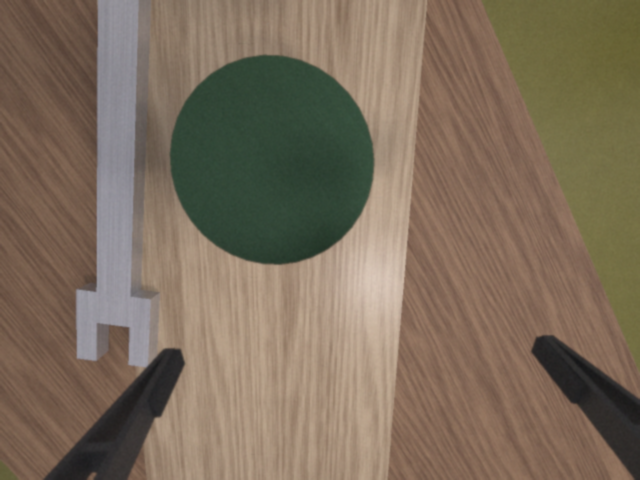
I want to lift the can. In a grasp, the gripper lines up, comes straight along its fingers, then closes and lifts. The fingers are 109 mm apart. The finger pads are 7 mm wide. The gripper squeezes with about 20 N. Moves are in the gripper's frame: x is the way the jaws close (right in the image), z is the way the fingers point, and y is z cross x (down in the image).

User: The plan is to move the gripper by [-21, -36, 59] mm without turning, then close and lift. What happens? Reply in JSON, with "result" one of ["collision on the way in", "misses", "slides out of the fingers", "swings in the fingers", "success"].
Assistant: {"result": "success"}
